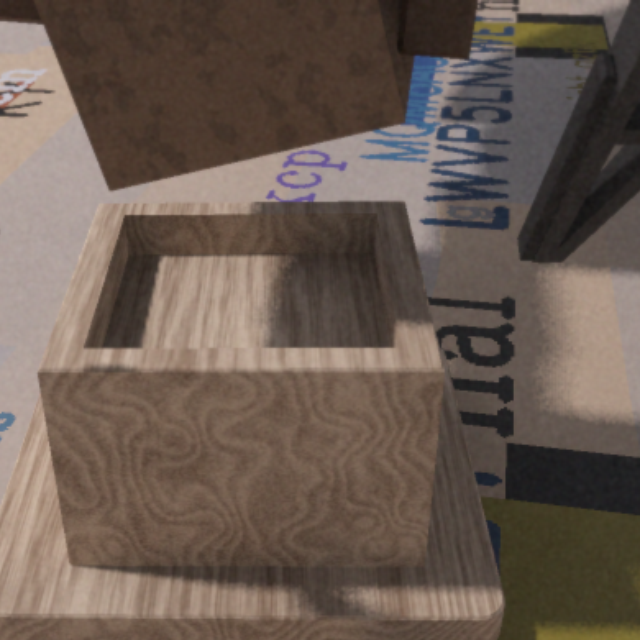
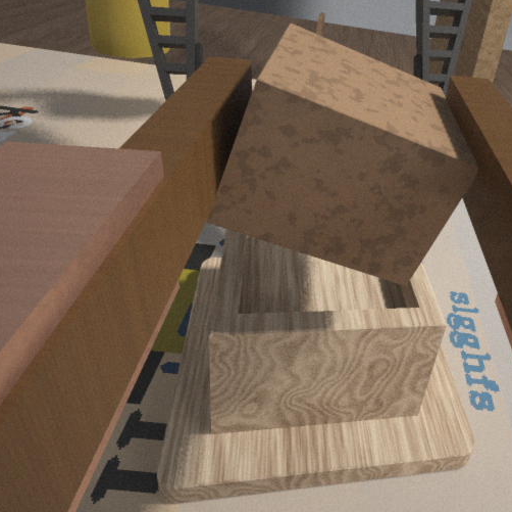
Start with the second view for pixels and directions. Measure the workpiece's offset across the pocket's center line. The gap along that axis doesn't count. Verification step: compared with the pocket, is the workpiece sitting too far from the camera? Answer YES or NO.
NO
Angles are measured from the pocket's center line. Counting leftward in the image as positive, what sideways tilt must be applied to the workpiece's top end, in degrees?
16°
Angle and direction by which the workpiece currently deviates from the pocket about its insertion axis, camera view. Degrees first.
8° clockwise
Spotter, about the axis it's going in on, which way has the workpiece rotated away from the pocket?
Clockwise
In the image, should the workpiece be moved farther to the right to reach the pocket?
Yes
